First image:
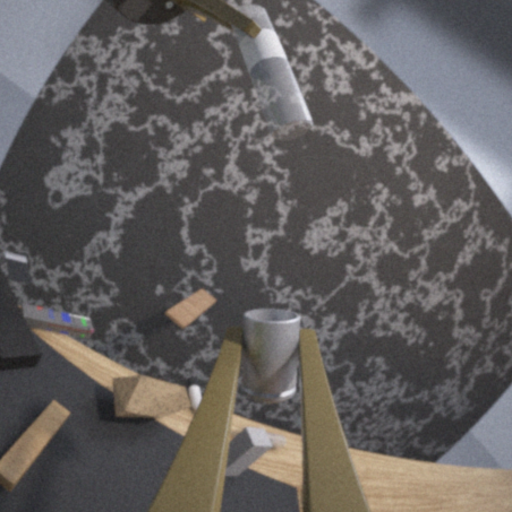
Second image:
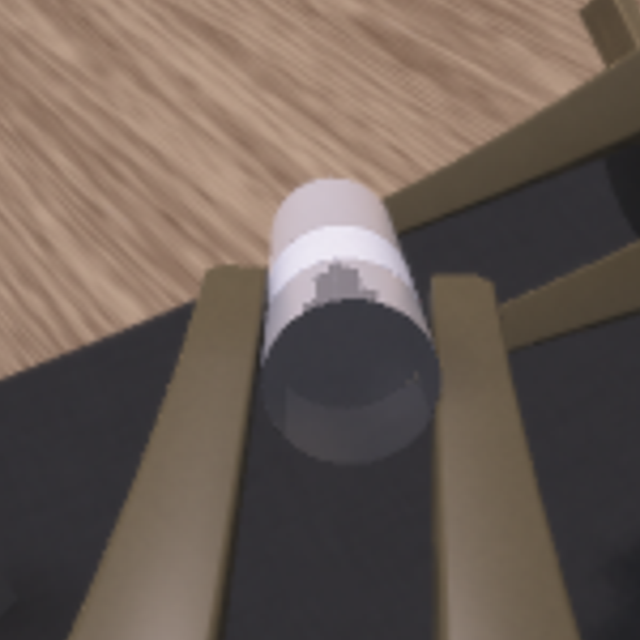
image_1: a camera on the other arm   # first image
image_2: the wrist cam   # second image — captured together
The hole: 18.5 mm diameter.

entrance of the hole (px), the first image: (271, 315)
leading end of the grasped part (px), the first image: (293, 132)
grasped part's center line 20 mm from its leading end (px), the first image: (276, 88)
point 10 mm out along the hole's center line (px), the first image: (272, 288)
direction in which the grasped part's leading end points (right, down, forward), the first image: [0.30, 0.94, -0.17]
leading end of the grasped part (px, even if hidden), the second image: (331, 235)
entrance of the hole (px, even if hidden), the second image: (337, 312)
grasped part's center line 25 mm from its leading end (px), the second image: (338, 284)
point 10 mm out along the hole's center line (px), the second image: (336, 309)
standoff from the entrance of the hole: 68.5 mm
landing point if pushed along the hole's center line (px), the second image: (335, 281)
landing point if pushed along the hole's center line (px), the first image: (286, 316)
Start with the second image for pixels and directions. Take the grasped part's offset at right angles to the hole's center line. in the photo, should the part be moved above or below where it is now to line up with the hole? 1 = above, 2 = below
2
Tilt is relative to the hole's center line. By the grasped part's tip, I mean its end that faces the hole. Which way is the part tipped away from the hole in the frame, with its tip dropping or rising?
rising
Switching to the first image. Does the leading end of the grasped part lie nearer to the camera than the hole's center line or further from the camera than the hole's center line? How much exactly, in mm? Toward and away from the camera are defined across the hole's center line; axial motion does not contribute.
1.8 mm nearer
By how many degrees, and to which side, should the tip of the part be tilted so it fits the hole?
19.7° to the left
